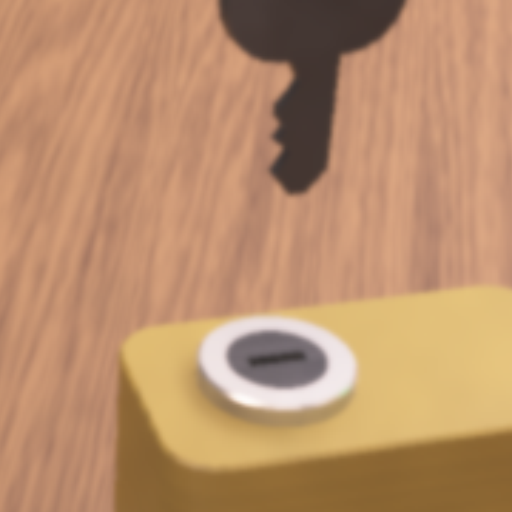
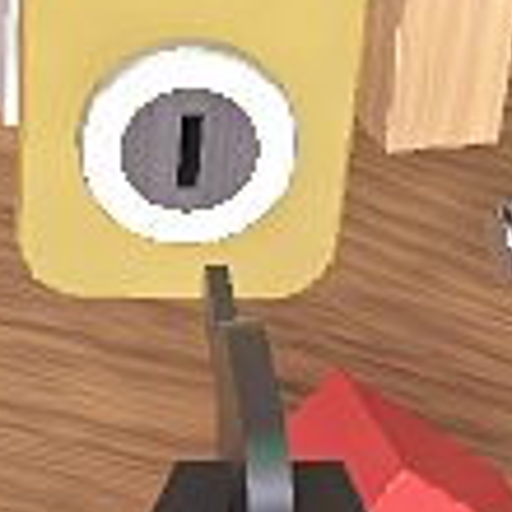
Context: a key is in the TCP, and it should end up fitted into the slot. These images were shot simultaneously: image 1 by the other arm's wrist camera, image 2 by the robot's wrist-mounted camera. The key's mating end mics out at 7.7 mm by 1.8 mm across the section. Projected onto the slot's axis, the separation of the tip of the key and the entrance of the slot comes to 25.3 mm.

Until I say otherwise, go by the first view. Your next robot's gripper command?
Roll the key 5° clockwise, as seen from its back end. Then push it straight in.
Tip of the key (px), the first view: [294, 191]
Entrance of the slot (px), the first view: [276, 359]
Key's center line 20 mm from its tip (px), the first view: [310, 39]
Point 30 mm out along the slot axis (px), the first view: [298, 157]
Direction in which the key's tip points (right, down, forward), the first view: [0.01, 0.85, 0.52]
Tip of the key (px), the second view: [213, 286]
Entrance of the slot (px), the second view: [189, 151]
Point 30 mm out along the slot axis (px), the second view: [219, 315]
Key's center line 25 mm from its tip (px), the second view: [245, 463]
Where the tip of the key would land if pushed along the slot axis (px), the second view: [189, 151]
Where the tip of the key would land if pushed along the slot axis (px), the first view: [276, 358]
